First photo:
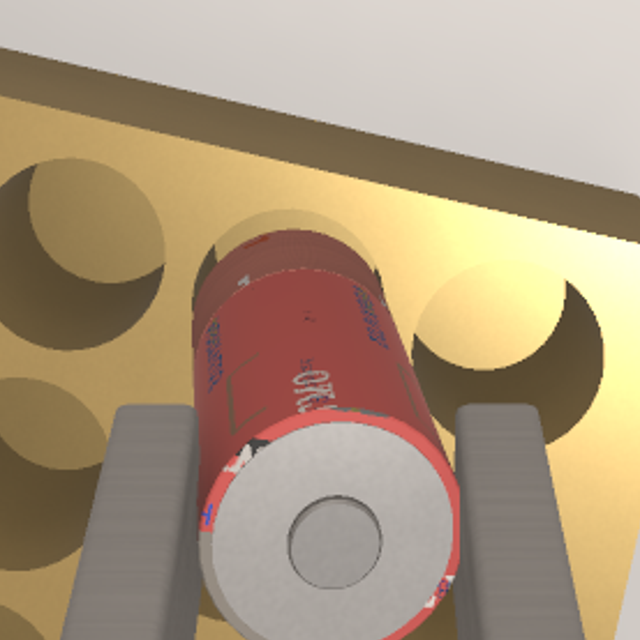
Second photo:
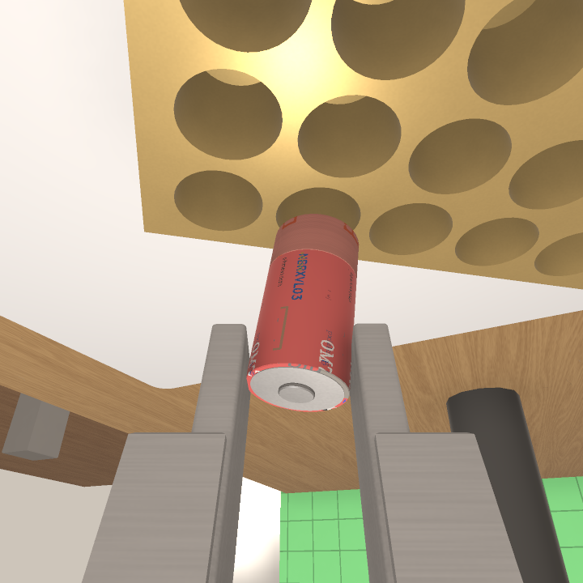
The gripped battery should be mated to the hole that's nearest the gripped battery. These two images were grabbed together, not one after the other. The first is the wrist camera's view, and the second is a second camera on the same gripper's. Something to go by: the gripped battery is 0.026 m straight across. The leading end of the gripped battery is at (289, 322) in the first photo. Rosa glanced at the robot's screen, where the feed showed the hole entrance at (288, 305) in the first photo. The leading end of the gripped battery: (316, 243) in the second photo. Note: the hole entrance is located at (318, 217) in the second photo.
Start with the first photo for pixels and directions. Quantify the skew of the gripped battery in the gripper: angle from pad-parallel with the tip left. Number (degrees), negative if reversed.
7
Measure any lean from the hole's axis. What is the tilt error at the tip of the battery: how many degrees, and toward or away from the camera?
5° toward the camera
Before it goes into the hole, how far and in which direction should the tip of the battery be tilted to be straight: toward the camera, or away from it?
5° away from the camera
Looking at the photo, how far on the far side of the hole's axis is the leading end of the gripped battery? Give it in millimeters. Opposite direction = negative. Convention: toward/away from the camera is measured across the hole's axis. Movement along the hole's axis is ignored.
-0.8
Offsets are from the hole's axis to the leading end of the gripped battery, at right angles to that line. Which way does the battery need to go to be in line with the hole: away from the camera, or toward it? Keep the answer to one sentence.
It needs to go away from the camera.
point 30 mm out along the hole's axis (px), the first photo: (277, 382)
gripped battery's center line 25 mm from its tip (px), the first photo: (308, 413)
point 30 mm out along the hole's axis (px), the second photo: (320, 297)
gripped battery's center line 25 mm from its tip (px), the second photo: (308, 308)
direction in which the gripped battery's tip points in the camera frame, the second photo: [0.13, -0.79, 0.60]
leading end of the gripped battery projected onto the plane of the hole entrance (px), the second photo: (316, 219)
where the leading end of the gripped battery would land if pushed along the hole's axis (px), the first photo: (292, 299)
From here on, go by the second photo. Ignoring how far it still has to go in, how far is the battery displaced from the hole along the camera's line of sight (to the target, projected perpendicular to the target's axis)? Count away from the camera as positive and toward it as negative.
+0.7 mm
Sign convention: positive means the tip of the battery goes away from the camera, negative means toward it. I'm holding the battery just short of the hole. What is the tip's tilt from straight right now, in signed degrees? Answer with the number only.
6
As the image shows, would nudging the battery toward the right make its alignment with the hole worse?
No
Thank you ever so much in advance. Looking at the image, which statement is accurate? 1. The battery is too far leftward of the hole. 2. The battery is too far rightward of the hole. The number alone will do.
1
